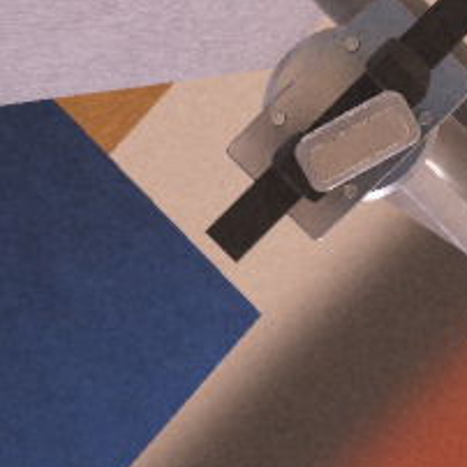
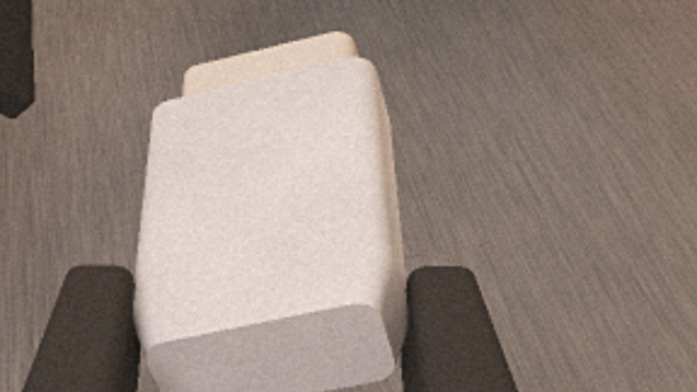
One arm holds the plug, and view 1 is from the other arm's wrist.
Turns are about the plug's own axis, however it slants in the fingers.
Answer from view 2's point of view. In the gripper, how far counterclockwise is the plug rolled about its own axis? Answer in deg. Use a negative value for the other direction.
16
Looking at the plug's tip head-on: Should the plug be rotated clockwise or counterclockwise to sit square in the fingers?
Counterclockwise
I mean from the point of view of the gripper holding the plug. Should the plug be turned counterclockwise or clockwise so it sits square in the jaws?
Clockwise
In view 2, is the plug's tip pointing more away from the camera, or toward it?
Away
